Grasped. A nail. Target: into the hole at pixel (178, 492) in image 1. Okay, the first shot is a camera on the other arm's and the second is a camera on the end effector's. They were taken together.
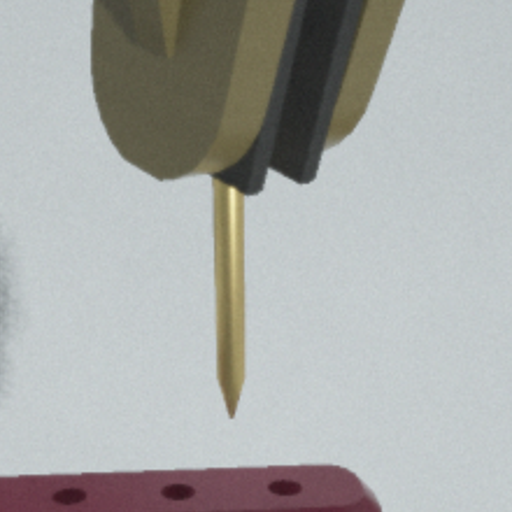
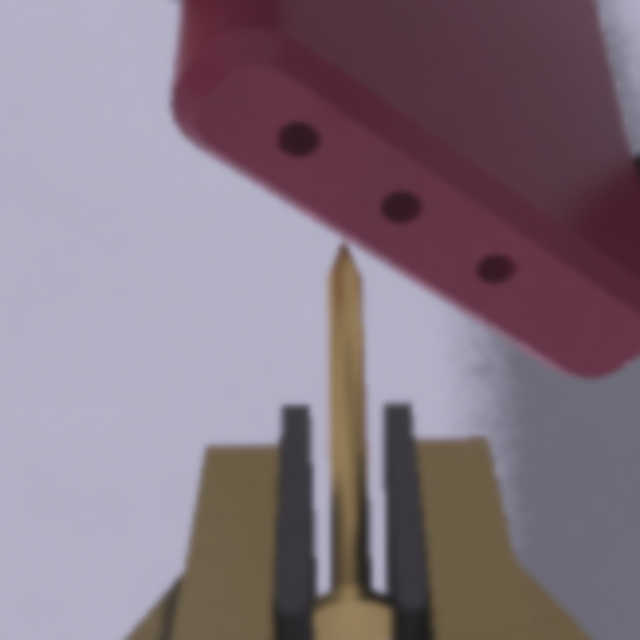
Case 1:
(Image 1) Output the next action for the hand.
Swing the nail's rear end 2 deg right and 2 deg toward the camera, pivoting on its leading end. Move the nail 4.9 mm left and 1.6 mm toward the camera. Then slide it straight in.
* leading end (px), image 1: (231, 418)
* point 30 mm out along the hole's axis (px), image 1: (173, 138)
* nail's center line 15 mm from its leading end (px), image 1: (229, 246)
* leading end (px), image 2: (343, 242)
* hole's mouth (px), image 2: (401, 207)
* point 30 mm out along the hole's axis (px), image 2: (422, 512)
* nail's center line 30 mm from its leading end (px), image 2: (351, 592)
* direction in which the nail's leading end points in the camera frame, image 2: [-0.08, -0.76, 0.65]
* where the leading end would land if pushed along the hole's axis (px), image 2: (342, 183)
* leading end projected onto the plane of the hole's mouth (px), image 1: (230, 484)
